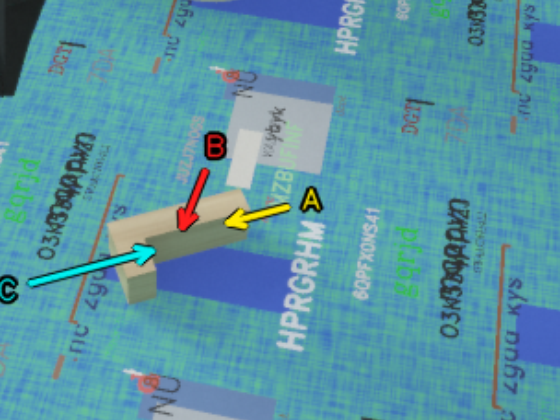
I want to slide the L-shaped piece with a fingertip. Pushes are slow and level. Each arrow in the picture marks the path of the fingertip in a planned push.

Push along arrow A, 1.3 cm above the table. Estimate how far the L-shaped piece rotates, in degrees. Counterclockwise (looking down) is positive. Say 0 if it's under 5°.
0
